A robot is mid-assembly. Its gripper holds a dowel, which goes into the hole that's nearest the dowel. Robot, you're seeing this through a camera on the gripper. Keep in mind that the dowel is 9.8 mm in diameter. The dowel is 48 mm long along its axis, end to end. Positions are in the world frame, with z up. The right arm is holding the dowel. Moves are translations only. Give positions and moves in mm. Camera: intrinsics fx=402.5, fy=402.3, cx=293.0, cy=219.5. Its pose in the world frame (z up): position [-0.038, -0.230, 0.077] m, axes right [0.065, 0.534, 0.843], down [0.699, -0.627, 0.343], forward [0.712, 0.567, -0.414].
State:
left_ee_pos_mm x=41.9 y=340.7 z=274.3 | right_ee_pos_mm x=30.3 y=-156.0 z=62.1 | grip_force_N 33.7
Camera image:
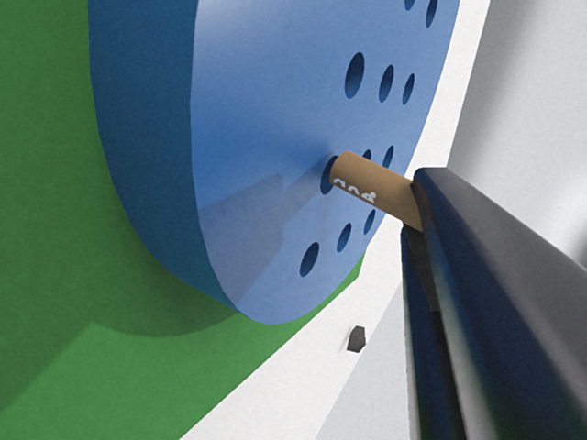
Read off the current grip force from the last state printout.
33.7 N
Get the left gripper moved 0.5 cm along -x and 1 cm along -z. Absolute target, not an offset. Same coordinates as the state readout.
x=36.9 y=340.7 z=264.3
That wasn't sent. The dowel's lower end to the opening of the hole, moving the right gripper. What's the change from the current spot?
x=3.0 y=-0.8 z=-2.8
